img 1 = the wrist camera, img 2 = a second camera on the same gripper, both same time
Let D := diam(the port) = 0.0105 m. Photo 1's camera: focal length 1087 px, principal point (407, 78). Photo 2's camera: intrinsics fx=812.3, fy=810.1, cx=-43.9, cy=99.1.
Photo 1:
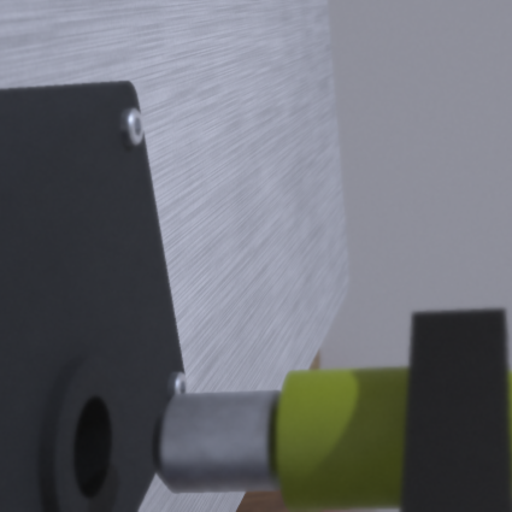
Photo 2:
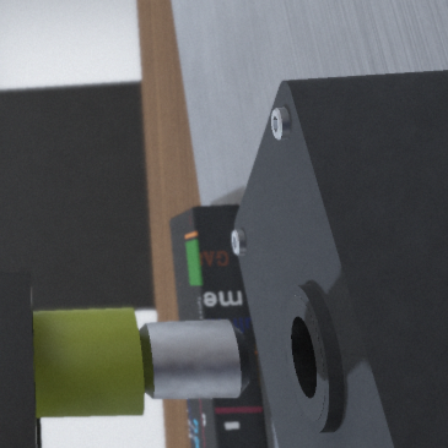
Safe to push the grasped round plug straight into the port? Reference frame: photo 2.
Yes. It's lined up and straight, so slide it straight in.

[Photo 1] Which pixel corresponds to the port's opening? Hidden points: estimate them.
(93, 446)

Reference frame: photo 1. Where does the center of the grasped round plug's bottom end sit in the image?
(163, 443)

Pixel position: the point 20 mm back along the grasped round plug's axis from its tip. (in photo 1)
(348, 437)

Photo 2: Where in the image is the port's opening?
(303, 356)

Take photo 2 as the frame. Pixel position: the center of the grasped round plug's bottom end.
(243, 357)

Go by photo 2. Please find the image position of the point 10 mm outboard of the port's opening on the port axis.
(226, 359)

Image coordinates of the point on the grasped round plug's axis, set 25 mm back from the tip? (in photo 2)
(56, 363)

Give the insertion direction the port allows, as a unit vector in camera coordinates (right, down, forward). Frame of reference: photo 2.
[0.99, -0.06, -0.10]

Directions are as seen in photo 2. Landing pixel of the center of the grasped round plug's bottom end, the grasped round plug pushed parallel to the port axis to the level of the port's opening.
(303, 355)

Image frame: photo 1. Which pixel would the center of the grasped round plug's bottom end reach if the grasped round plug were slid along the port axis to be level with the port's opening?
(93, 445)
